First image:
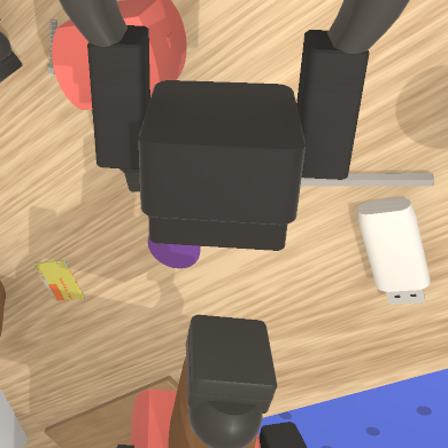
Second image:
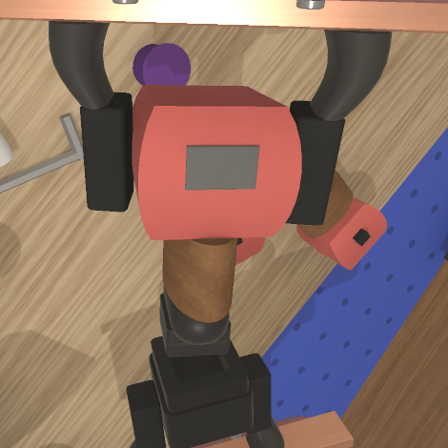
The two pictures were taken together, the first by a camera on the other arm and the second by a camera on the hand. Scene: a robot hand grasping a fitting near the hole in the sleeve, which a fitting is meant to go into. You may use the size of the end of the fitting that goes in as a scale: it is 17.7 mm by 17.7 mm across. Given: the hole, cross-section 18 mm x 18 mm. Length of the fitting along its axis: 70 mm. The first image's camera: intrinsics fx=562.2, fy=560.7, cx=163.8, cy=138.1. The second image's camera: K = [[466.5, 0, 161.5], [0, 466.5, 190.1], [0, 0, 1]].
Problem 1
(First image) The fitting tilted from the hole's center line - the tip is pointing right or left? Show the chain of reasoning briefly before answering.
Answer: Tip at [232, 347]
30 mm back along its center line: [209, 426]
If it were straight, that would be at [226, 434]
The difference has a component of 17.4 px left
At about 4.13 px/mm, that's 17.4 / 4.13 = 4.2 mm
Its rear end leans asin(4.2 / 30) = 8° that way, so its tip points right
Answer: Right
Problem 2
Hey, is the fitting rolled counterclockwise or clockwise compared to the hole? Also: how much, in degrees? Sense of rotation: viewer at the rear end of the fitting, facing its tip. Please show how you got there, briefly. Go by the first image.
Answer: Across its tip, its midline runs from [194, 344] to [270, 351]
Matched to the hole, that would run from [194, 341] to [271, 354]
So it's rolled about 6° clockwise
Answer: 6 degrees clockwise
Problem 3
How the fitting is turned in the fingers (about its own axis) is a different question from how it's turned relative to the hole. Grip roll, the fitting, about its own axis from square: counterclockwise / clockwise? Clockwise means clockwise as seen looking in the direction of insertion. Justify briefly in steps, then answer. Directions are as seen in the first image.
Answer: Across its tip, its midline runs from [194, 344] to [270, 351]
Square in the fingers, that would run from [196, 352] to [268, 344]
So it's rolled about 13° counterclockwise
Answer: Counterclockwise
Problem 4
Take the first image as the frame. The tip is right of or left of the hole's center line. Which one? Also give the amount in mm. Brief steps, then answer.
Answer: Tip at [232, 347], hole at [217, 207]
Gap along the axis ≈ 25.3 mm
Pushed straight in, it lands at [239, 257]
Its miss has a component of 24.2 px right
Scale that way ≈ 4.8 px/mm
Offset = 24.2 / 4.8 = 5.0 mm
Answer: 5.0 mm right
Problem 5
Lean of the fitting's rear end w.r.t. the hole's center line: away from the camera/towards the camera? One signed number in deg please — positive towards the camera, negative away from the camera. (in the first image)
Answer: -2
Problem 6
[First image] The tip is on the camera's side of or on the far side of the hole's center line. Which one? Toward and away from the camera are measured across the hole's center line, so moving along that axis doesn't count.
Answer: Camera's side
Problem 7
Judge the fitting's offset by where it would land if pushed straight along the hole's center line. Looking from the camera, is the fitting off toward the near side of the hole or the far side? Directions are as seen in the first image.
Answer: Near side
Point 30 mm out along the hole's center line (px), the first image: [213, 305]
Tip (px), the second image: [192, 336]
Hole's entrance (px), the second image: [196, 356]
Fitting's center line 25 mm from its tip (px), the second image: [197, 260]
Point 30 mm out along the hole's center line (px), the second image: [190, 286]
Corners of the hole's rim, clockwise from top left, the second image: [165, 345], [212, 333], [230, 369], [178, 382]
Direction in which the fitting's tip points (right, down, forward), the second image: [-0.03, 0.94, 0.35]
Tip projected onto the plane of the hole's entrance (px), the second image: [198, 398]
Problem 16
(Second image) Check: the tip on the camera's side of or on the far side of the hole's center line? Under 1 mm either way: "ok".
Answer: Camera's side
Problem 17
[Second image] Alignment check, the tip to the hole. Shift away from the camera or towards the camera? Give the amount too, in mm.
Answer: 17.4 mm away
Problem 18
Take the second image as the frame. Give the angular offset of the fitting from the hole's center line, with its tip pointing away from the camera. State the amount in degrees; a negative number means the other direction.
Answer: -4
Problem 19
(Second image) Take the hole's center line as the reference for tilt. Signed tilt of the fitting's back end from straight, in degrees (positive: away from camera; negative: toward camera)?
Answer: +4°
